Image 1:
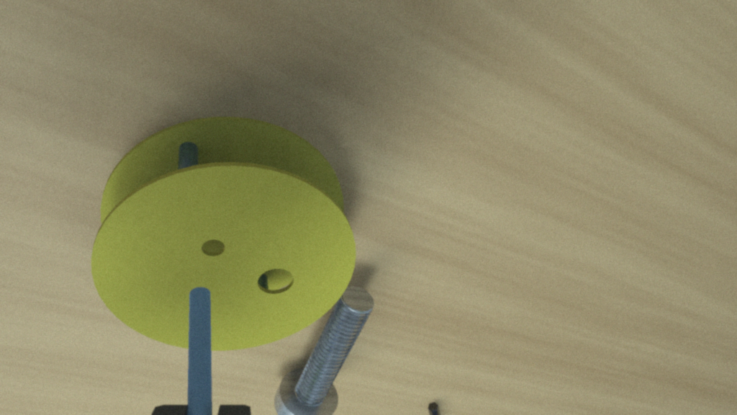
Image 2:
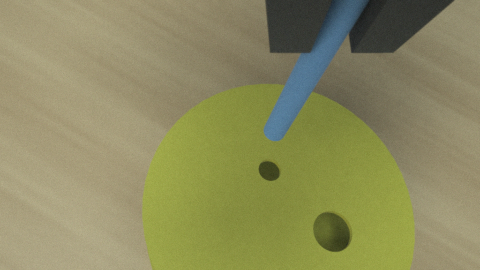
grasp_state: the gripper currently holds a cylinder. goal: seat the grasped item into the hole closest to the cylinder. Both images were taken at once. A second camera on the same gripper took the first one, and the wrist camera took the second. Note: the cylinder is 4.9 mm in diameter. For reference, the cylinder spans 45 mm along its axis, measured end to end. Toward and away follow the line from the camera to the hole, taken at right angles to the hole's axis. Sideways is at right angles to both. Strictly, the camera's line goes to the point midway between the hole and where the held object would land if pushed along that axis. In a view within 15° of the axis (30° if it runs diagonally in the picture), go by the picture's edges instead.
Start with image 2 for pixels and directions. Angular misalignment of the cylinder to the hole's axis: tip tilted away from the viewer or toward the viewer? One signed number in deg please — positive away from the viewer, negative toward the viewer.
0
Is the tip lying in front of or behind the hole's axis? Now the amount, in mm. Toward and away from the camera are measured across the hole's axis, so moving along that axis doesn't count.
Behind, 0.5 mm
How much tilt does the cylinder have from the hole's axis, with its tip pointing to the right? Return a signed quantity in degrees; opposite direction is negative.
0
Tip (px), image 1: [200, 294]
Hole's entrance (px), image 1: [213, 248]
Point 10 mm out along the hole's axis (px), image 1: [213, 275]
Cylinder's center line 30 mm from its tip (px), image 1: [199, 403]
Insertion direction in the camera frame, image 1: [-0.20, -0.64, 0.75]
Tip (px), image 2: [274, 131]
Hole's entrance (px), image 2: [269, 169]
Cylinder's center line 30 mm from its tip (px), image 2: [319, 50]
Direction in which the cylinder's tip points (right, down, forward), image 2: [-0.16, 0.42, 0.89]
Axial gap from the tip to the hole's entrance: 18.0 mm
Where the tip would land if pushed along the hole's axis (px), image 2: [258, 160]
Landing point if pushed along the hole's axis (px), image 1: [200, 242]
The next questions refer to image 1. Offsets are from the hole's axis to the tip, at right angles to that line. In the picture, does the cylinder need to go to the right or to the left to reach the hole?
It needs to go to the right.
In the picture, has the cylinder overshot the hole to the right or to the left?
It has overshot to the left.
